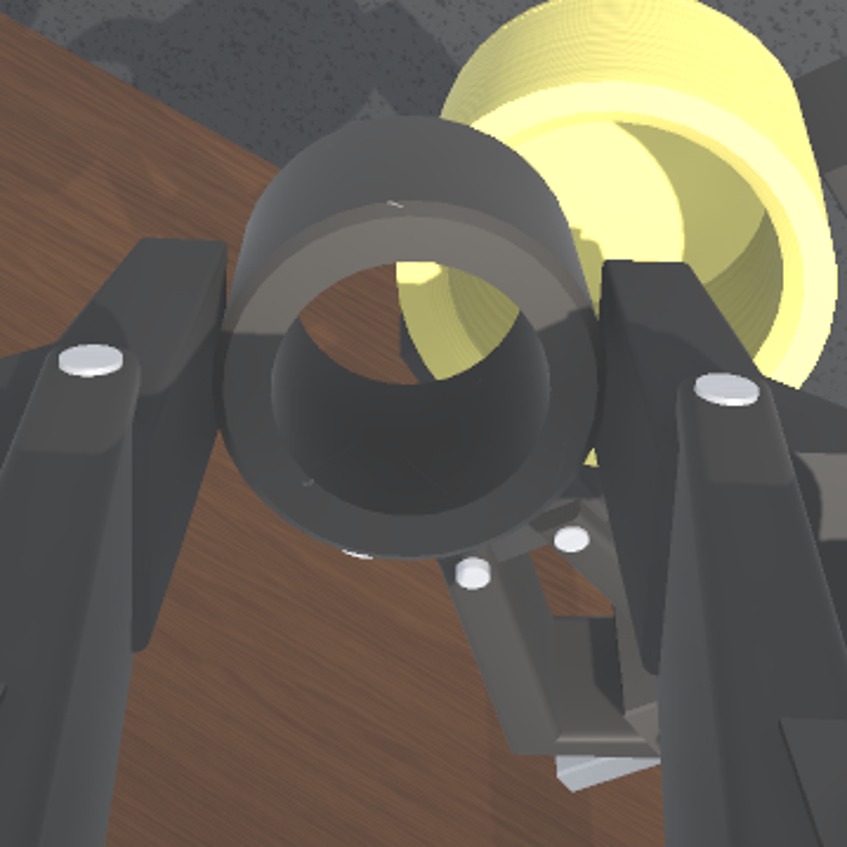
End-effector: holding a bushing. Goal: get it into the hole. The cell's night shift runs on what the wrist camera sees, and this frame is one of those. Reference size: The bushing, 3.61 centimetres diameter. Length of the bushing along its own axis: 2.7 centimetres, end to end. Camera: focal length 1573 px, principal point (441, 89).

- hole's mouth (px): (612, 284)
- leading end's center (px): (408, 276)
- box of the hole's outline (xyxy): [446, 129, 784, 427]
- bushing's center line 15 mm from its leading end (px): (409, 336)
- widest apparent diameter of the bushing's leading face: 337 px
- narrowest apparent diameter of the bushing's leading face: 311 px
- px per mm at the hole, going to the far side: 8.2
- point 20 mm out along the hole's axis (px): (603, 386)
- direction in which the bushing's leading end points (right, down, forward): [-0.03, -0.28, 0.96]
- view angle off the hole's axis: 29.1°
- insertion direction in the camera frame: [0.14, -0.37, 0.92]
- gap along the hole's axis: 3.7 mm

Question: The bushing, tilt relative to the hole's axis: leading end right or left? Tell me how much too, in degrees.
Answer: 8.5° left

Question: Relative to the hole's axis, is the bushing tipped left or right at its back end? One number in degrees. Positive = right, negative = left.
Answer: 8.5

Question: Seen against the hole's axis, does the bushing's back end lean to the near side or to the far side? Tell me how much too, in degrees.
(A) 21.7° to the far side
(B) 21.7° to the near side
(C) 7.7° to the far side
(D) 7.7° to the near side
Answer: D

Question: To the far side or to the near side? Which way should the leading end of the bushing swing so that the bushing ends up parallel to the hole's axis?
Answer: near side
